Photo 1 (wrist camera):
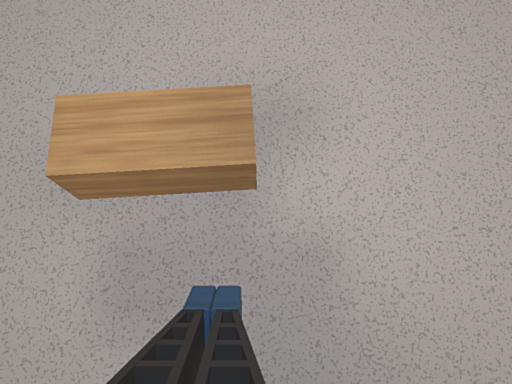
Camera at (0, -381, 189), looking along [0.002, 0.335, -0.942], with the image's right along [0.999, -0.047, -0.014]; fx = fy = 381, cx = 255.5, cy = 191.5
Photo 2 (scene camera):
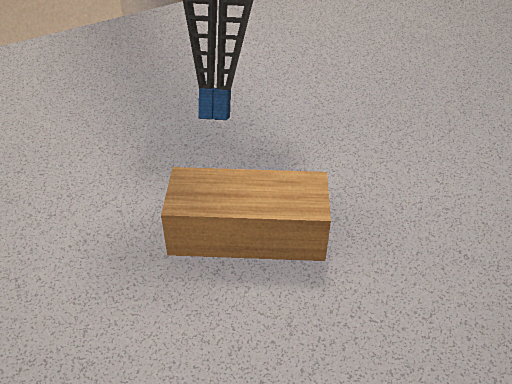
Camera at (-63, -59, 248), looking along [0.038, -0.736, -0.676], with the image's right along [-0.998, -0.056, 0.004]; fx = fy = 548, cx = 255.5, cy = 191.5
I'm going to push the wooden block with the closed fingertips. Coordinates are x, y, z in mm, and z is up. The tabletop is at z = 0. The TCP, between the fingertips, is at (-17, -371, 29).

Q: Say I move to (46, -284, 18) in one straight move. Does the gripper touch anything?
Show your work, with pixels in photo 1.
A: Path of the gripper's tip: (217, 304) to (342, 120)
Height above the table: 29 mm to 18 mm
Nothing is in the way.
Answer: No

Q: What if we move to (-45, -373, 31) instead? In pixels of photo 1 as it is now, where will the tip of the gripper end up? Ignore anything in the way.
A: (146, 313)
